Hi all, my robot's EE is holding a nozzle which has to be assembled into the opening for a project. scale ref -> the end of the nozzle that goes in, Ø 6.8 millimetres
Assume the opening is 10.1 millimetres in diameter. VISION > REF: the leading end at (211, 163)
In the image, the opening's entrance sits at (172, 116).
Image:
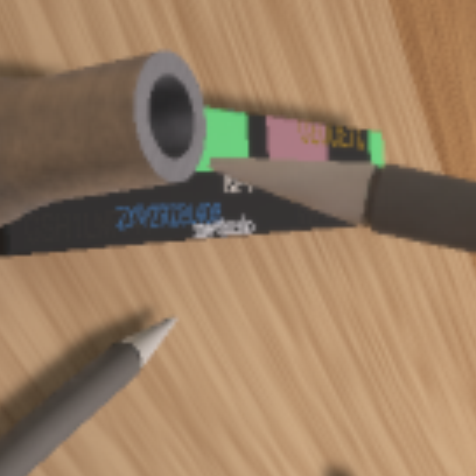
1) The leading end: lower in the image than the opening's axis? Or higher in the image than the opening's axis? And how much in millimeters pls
5.9 mm lower

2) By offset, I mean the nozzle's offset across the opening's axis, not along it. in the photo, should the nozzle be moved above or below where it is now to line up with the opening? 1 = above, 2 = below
1

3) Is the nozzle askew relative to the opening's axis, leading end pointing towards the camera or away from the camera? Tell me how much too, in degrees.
10 deg towards

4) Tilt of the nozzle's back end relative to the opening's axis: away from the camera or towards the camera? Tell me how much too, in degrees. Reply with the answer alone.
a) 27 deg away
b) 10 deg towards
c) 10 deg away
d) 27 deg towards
c

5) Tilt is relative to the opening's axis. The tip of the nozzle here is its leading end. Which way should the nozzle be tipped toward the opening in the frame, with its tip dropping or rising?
dropping

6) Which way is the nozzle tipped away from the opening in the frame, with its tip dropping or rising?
rising

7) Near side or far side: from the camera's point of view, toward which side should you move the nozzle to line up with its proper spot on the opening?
Far side

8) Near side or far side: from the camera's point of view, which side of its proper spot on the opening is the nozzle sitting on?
Near side
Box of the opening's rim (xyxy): [148, 74, 194, 158]
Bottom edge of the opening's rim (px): (177, 158)
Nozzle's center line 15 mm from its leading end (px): (341, 189)
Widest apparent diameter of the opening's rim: 85 px
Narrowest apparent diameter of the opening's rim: 45 px
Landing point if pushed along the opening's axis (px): (133, 174)
